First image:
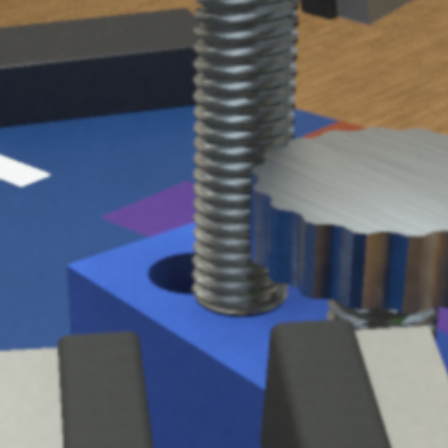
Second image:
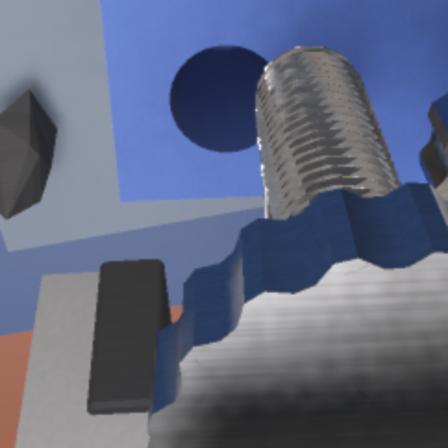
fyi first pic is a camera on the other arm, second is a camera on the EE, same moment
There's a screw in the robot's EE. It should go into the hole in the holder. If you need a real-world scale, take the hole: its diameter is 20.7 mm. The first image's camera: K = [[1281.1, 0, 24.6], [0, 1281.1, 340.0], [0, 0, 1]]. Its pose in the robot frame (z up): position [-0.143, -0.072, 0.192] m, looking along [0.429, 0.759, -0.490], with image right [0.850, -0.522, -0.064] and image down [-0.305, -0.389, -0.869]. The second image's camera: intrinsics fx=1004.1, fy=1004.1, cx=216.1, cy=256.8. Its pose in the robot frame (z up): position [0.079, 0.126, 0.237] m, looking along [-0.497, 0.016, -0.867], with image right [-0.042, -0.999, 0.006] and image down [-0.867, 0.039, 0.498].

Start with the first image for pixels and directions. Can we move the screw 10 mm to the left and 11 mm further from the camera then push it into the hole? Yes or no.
Yes. It's already straight, so go ahead.
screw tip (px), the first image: (240, 296)
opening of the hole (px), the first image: (195, 273)
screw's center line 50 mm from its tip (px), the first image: (245, 63)
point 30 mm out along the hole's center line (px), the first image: (195, 142)
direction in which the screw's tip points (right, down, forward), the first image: [0.06, 0.87, 0.49]
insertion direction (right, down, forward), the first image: [0.06, 0.87, 0.49]
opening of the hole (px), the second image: (226, 100)
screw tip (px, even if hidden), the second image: (308, 96)
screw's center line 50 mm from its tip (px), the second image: (339, 225)
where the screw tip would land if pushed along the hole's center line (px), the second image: (308, 95)
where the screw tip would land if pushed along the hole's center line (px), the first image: (240, 297)
